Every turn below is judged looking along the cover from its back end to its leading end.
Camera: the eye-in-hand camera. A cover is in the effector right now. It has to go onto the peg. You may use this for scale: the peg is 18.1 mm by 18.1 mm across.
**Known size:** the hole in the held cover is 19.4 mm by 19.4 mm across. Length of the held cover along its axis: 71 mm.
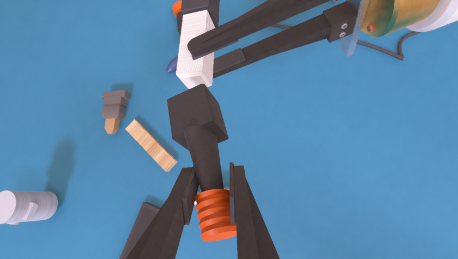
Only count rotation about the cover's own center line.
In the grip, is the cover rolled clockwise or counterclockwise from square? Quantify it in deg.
counterclockwise, 18.7°
